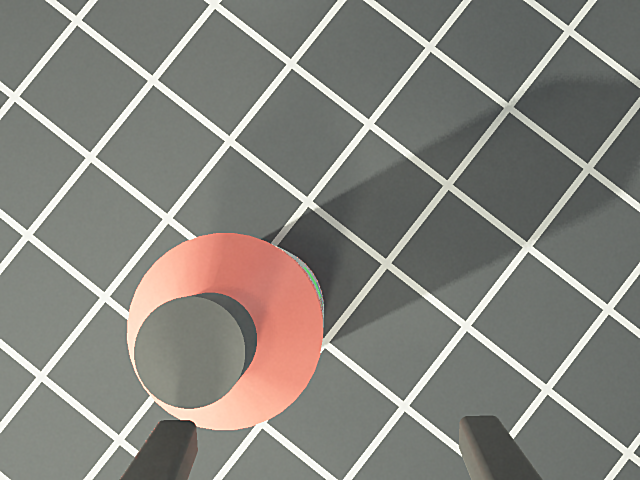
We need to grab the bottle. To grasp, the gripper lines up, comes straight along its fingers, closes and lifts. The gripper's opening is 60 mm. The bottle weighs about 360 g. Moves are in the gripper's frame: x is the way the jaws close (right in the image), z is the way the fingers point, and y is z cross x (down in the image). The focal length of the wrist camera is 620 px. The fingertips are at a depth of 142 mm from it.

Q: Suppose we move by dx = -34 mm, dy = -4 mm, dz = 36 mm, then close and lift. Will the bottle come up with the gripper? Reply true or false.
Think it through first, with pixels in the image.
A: Open fingertips: (101, 361) and (311, 358)
Their height above the table: 161 mm
Way in: clear.
The fingers overlap it by 23 mm from their tips.
Width at the pads: 27 mm
Once gripped, the pads press on it about 10° from head-on.
Weight: about 360 g
Center of mass: (245, 318)
The pads can hold that.
Answer: true

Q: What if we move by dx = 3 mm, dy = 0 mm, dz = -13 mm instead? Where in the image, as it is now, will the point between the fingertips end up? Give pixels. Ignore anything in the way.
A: (344, 469)
